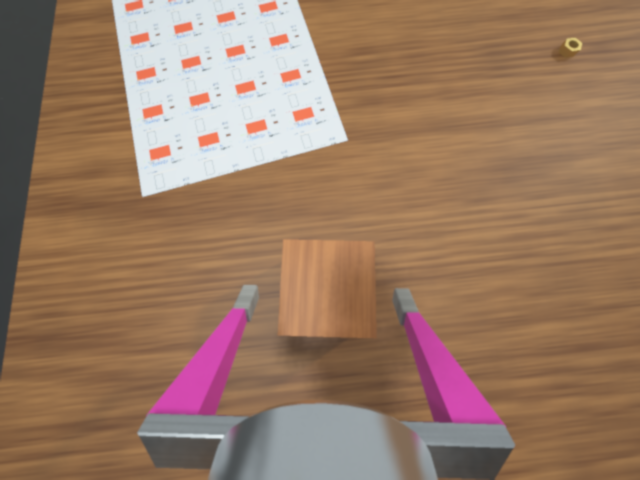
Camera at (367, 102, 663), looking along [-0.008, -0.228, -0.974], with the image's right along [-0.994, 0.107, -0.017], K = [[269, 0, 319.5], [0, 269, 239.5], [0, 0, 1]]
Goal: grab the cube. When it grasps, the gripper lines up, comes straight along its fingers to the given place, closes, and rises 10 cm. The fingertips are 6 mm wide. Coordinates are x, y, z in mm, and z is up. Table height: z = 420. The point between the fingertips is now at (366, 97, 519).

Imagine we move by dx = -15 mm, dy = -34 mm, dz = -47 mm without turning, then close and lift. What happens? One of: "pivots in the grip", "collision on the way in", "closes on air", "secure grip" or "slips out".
collision on the way in
